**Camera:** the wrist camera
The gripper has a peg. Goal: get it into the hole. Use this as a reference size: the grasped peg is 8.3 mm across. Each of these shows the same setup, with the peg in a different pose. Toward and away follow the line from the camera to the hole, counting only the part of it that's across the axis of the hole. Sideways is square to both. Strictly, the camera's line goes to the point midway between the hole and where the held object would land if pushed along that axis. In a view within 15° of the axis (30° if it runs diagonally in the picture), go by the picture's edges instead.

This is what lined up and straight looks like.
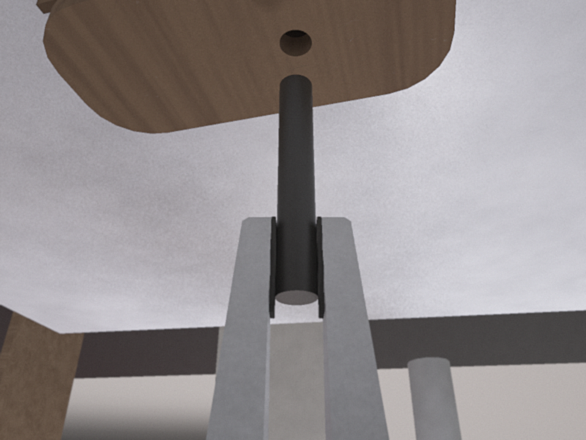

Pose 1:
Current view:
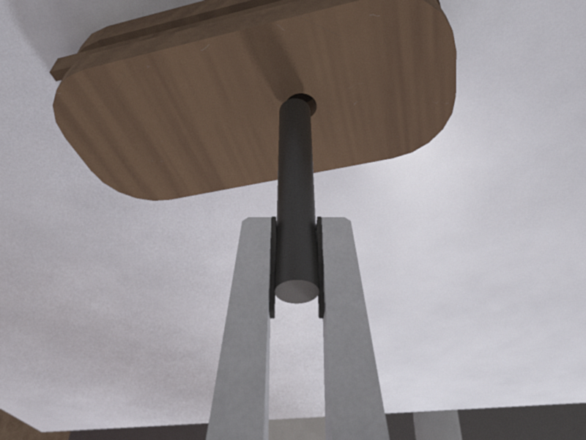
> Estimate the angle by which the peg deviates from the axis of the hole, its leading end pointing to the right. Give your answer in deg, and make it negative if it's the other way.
0
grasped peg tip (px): (294, 111)
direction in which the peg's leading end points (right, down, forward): [0.00, -0.76, 0.65]
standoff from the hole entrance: 4.3 mm

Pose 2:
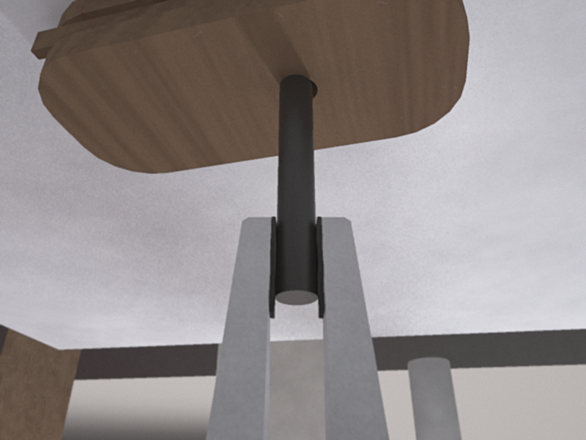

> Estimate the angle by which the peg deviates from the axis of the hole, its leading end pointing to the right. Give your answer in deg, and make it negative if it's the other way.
0
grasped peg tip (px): (295, 86)
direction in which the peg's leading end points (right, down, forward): [0.00, -0.87, 0.49]
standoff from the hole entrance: 1.4 mm

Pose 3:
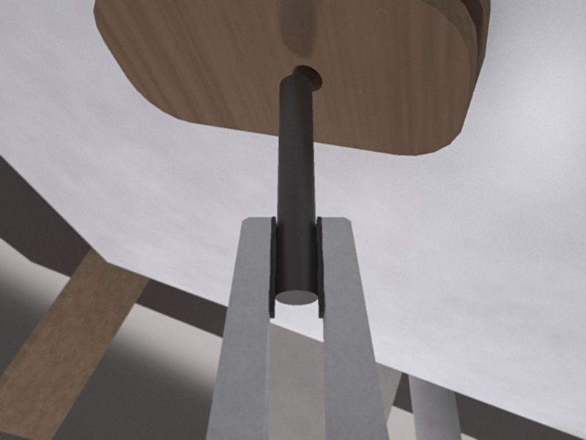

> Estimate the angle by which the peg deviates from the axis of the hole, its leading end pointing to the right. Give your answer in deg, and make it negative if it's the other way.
-21
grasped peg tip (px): (295, 86)
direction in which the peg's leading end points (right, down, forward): [0.00, -0.87, 0.49]
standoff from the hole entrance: 7.6 mm

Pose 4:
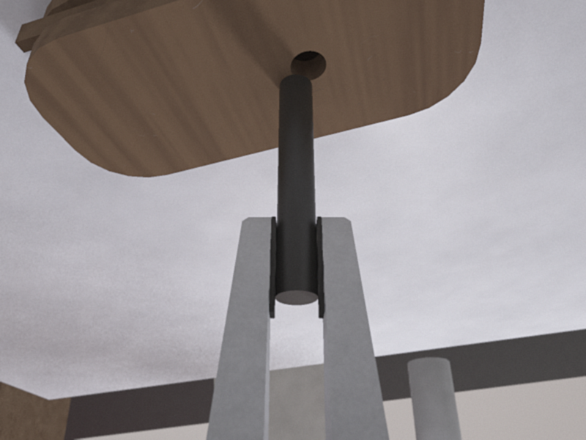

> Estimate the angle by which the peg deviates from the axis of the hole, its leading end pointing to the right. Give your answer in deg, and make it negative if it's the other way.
+5
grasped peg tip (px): (295, 86)
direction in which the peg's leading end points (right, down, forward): [0.00, -0.87, 0.49]
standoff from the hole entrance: 0.6 mm

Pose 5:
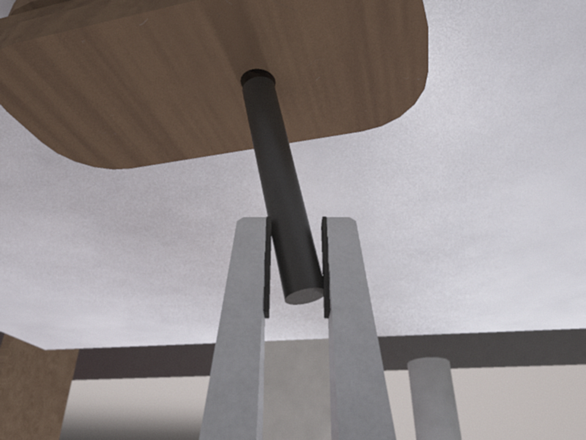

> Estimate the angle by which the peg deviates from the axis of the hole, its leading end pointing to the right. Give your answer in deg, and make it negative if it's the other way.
-11
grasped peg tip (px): (258, 89)
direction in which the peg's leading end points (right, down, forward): [-0.20, -0.85, 0.48]
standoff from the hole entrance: 1.0 mm

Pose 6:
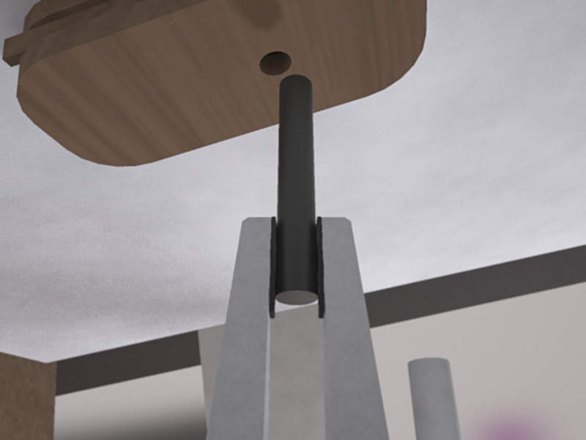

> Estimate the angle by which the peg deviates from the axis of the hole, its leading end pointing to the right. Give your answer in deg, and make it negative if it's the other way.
+10
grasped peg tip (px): (295, 86)
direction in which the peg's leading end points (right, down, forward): [0.00, -0.87, 0.49]
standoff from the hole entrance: 12.5 mm

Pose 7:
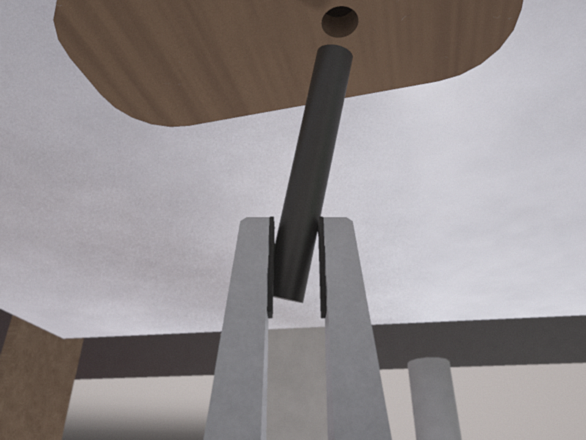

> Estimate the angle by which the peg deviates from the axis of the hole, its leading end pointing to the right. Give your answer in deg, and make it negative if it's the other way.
+14
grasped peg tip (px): (334, 55)
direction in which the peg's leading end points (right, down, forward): [0.21, -0.96, 0.20]
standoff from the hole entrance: 10.3 mm
